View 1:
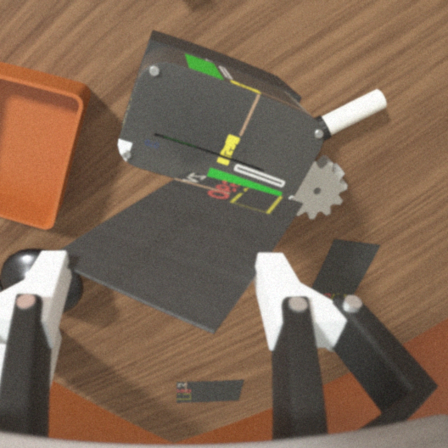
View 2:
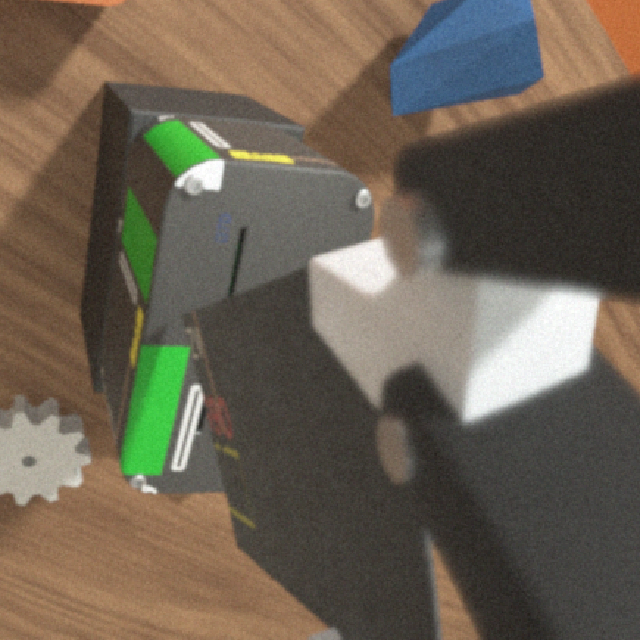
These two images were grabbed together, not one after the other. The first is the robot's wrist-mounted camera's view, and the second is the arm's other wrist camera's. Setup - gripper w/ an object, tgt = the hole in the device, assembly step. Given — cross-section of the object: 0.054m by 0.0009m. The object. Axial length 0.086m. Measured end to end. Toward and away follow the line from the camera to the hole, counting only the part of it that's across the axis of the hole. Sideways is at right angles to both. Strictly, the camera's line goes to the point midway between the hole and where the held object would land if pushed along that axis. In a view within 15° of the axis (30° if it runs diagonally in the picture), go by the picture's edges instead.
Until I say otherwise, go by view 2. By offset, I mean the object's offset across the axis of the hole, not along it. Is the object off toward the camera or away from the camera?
away from the camera

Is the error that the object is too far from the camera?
Yes

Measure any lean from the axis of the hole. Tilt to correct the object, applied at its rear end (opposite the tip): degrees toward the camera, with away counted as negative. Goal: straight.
-30°

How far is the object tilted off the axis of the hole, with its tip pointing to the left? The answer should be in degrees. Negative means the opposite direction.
13

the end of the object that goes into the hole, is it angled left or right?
left

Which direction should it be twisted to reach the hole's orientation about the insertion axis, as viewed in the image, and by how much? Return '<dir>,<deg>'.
clockwise,18

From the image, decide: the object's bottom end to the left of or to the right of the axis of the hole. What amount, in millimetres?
10.4 mm left

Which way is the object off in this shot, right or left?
It's off to the left.
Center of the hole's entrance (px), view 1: (211, 152)
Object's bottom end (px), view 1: (243, 186)
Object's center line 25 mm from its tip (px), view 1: (219, 207)
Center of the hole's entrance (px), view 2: (220, 338)
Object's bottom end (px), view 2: (213, 433)
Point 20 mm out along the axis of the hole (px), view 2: (246, 386)
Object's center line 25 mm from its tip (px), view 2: (246, 445)
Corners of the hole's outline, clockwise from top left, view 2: (240, 232), (245, 232), (201, 429), (196, 429)
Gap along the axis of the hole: 17.1 mm
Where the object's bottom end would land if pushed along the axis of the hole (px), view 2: (195, 389)
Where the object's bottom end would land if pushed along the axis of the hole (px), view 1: (236, 168)

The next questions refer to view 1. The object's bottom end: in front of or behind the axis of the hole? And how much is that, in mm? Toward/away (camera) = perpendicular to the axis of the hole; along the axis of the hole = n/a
11.5 mm behind

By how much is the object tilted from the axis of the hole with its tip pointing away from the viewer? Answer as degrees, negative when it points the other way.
18

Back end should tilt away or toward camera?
away
